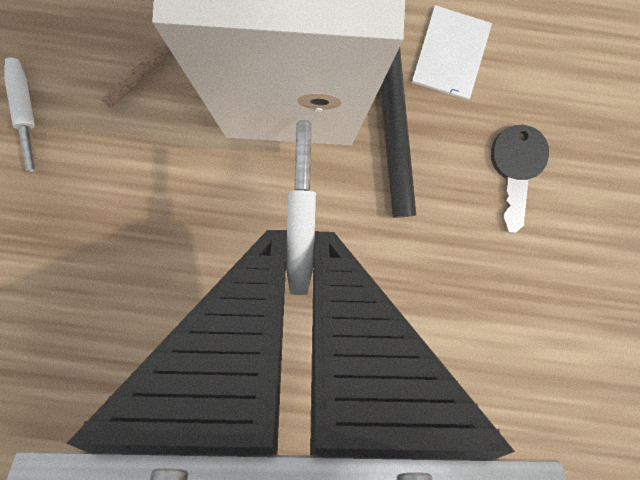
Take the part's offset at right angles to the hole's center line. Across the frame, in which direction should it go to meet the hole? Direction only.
right
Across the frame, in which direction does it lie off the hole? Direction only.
left
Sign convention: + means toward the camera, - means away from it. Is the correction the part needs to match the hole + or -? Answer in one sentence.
The correction is +.
